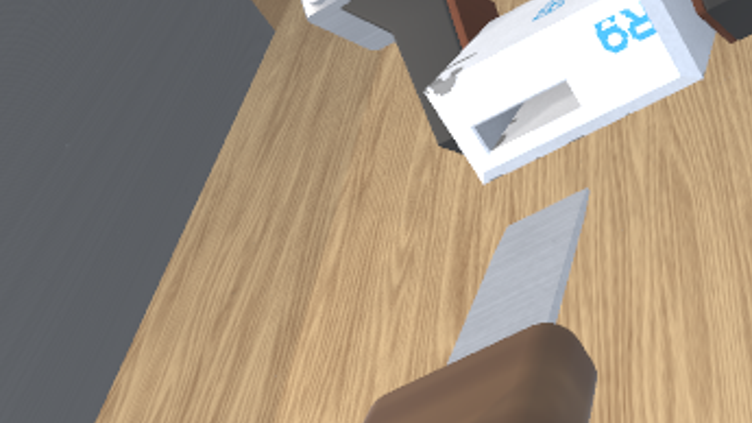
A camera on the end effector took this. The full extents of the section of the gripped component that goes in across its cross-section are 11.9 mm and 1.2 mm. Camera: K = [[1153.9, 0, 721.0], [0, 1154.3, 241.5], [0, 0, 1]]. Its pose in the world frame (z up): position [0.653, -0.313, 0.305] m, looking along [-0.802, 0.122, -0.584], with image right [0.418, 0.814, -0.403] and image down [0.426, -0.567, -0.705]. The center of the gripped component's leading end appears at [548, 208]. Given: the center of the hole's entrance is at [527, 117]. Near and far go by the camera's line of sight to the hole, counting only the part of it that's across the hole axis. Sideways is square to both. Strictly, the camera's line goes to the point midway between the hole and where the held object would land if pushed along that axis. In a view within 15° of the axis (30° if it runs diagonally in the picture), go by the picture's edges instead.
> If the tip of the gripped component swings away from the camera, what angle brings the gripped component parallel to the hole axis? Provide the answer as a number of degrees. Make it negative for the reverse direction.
-4

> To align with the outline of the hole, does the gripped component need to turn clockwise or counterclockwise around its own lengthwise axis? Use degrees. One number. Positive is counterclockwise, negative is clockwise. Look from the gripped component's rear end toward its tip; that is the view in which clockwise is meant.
0

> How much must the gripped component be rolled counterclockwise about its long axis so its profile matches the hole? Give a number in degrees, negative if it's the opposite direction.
0
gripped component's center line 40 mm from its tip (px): [494, 364]

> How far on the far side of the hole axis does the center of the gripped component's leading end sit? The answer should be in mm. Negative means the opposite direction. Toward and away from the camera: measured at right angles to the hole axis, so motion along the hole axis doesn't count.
5

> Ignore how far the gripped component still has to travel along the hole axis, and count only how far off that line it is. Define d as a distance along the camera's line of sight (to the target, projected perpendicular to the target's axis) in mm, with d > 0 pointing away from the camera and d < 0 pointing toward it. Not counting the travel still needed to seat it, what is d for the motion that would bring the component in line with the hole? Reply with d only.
-5
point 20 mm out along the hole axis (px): [490, 174]

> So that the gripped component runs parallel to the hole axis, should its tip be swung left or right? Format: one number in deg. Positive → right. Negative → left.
3

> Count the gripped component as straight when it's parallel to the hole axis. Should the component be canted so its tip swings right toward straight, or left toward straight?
Right
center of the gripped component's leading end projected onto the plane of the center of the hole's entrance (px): [564, 175]

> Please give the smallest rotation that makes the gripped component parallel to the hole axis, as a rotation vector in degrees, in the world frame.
[1, 0, -4]

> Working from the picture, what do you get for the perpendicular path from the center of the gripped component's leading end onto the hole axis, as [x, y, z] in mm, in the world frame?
[-2.5, 0.1, 9.2]

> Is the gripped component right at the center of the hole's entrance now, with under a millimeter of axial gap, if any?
no

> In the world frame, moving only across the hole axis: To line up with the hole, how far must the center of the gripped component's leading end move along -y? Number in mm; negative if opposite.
0
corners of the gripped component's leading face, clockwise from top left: [507, 226], [587, 187], [589, 191], [510, 230]
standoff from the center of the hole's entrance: 11 mm

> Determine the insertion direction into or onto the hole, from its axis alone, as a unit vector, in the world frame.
[-0.88, 0.41, -0.25]
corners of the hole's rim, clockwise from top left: [473, 127], [566, 81], [581, 107], [489, 153]
